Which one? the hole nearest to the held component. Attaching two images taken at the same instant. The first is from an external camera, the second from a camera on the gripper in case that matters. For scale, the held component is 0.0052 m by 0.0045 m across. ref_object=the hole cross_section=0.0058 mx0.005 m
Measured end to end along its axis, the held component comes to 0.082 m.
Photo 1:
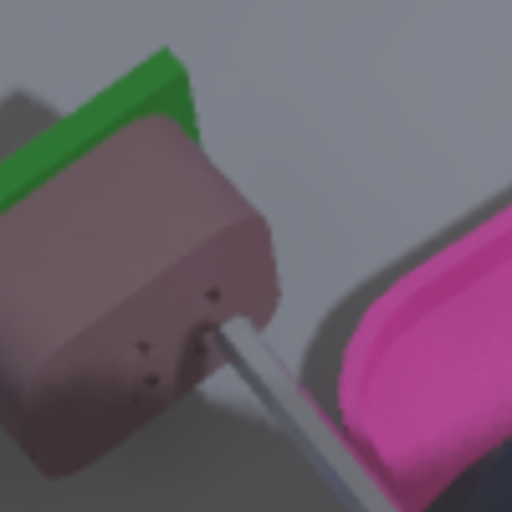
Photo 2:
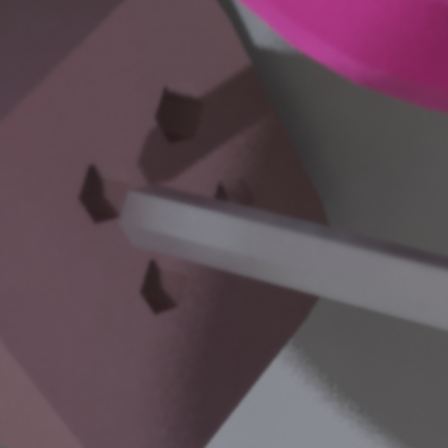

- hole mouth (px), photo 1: (203,304)
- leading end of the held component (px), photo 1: (228,327)
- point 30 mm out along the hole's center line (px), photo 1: (357,475)
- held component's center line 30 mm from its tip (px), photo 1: (374,507)
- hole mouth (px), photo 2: (105,191)
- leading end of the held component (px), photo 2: (140,213)
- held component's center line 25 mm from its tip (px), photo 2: (394,279)
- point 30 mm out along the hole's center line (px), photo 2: (400,253)
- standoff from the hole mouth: 5 mm
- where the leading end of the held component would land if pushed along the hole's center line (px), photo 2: (94,203)
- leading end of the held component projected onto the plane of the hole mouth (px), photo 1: (202,299)
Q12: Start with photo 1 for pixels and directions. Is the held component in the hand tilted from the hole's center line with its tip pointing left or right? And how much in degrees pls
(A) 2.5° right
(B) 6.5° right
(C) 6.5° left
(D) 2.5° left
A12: A
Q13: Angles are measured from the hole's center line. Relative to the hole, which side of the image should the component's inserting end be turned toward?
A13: Left
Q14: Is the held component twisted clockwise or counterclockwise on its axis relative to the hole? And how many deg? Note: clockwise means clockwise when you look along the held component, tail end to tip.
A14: 0.0°
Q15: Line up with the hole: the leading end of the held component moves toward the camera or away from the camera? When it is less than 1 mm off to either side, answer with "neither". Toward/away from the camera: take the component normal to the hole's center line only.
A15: away
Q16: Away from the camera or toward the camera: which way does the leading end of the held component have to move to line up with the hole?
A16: away
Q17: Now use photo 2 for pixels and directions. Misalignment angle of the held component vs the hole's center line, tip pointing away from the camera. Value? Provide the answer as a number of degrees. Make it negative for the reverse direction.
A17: -2.0
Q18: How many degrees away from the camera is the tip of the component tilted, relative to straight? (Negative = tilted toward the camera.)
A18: -2.0°
